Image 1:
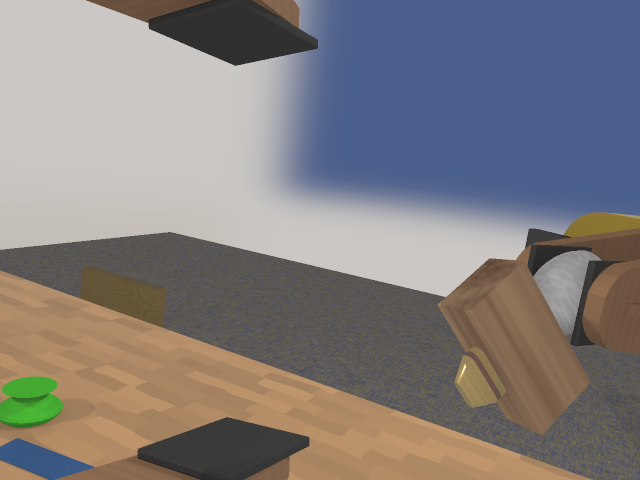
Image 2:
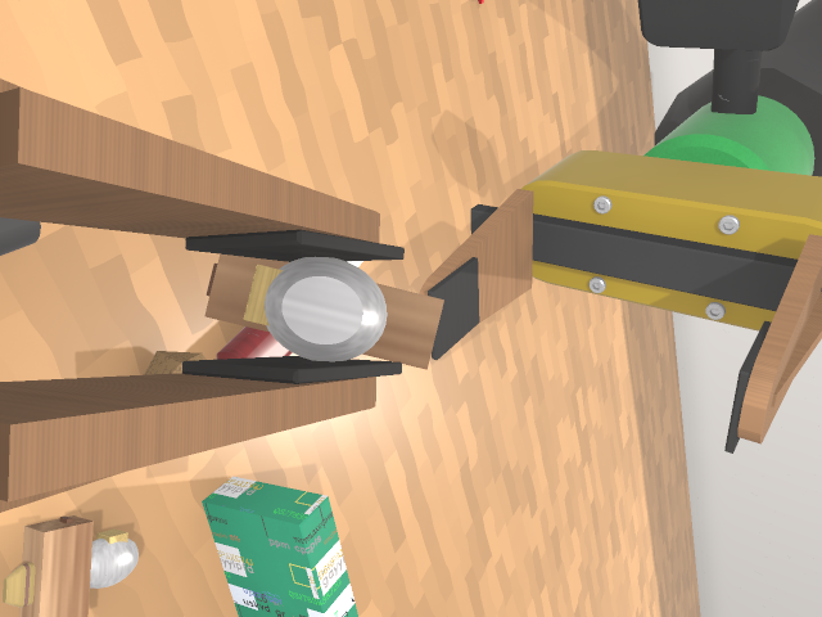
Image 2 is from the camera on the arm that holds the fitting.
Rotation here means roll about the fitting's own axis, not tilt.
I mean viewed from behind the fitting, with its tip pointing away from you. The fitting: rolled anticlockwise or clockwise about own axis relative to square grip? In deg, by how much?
clockwise, 12.5°
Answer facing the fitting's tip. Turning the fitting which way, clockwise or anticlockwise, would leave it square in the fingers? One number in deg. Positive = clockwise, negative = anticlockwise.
+12.5
